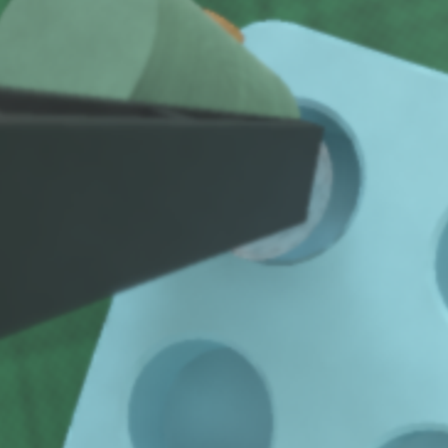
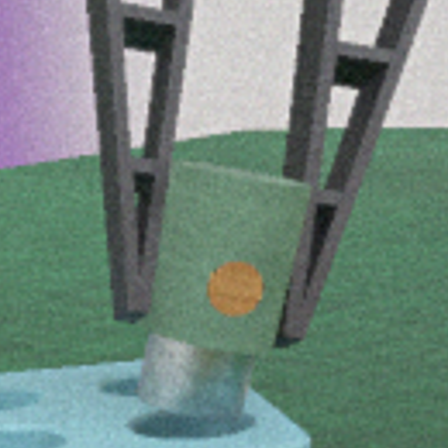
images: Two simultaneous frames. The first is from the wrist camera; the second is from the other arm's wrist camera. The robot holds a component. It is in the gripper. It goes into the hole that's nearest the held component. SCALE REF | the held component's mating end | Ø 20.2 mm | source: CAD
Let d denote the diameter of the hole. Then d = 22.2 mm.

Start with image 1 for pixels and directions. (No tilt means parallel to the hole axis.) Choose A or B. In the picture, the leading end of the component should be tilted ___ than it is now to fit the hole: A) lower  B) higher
B

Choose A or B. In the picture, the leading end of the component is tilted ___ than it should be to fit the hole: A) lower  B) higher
A

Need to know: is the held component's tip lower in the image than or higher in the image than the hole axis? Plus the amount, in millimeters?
Lower, 2.1 mm

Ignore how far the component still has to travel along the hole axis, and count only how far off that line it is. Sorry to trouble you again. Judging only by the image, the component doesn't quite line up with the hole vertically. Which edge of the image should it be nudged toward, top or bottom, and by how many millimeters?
Top, 2.1 mm

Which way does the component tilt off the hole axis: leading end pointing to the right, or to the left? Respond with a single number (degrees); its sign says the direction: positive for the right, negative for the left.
13.9

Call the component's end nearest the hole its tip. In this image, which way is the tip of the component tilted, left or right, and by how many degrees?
Right, 13.9 degrees
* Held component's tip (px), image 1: (271, 190)
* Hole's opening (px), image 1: (282, 179)
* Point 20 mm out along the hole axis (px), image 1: (236, 140)
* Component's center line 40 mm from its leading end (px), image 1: (89, 67)
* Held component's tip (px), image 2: (187, 406)
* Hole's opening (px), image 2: (190, 422)
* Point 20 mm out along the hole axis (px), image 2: (186, 319)
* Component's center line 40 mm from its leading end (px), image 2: (236, 199)
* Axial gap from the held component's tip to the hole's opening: 2.6 mm
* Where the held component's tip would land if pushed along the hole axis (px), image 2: (188, 420)
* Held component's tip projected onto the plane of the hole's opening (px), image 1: (276, 194)

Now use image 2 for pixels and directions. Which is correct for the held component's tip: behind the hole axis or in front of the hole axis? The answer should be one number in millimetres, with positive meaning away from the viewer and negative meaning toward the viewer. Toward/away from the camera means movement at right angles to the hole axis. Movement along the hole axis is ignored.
2.2

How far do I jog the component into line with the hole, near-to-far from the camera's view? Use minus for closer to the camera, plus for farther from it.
-2.2 mm
